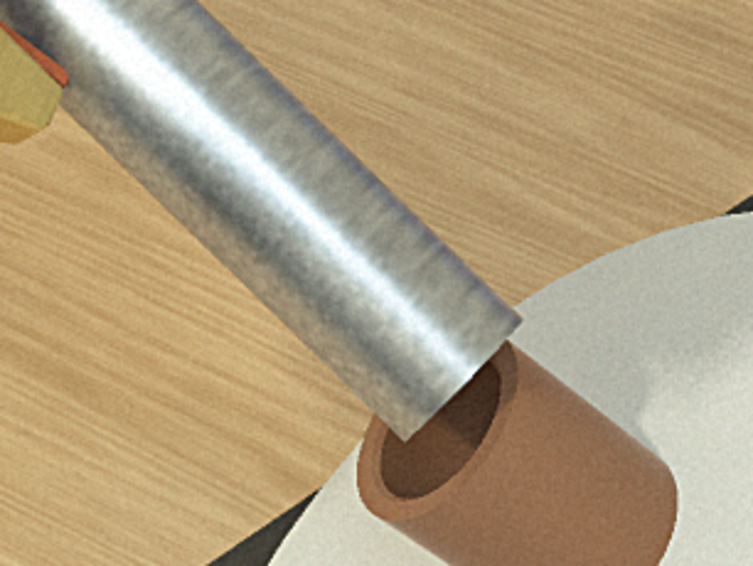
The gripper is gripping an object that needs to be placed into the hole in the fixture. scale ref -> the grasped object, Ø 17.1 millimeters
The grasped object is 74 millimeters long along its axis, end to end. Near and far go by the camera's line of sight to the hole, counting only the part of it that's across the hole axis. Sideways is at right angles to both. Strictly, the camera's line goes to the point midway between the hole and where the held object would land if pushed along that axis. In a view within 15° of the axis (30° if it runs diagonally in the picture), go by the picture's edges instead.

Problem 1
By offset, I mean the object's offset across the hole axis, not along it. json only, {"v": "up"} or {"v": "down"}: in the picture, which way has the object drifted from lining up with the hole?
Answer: {"v": "up"}
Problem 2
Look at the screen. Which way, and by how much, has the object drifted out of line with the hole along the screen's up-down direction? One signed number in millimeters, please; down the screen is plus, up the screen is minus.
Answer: -5.3 mm
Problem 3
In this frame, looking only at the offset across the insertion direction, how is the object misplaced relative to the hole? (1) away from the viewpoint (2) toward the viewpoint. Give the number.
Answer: 2
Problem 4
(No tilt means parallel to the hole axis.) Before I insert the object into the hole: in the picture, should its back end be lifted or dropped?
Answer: Dropped
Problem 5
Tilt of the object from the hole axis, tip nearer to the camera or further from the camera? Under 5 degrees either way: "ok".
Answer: Nearer
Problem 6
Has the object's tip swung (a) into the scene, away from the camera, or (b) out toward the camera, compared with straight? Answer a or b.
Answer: b
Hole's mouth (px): (434, 423)
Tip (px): (463, 380)
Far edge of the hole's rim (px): (400, 397)
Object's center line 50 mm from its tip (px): (105, 31)
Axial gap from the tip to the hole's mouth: 4.7 mm
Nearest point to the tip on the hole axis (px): (404, 401)
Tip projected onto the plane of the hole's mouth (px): (494, 403)
